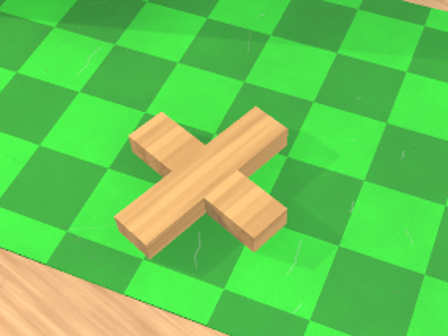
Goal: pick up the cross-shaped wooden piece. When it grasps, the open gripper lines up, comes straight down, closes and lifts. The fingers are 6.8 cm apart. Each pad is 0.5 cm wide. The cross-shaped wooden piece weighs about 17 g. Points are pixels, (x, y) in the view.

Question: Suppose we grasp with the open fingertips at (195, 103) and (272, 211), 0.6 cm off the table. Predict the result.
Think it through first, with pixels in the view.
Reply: Way in: a finger hits the cross-shaped wooden piece at (282, 208).
Answer: A finger hits the cross-shaped wooden piece on the way in.
